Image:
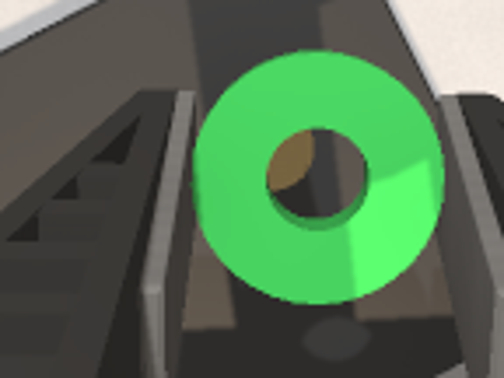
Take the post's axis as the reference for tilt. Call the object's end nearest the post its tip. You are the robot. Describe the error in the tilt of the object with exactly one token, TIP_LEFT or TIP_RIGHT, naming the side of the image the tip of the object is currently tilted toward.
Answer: TIP_RIGHT
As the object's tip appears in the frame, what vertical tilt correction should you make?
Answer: Tip tilted up
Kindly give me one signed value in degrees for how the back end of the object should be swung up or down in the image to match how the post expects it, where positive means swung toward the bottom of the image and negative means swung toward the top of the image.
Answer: +4°
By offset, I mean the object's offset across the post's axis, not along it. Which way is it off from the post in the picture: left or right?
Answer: Right
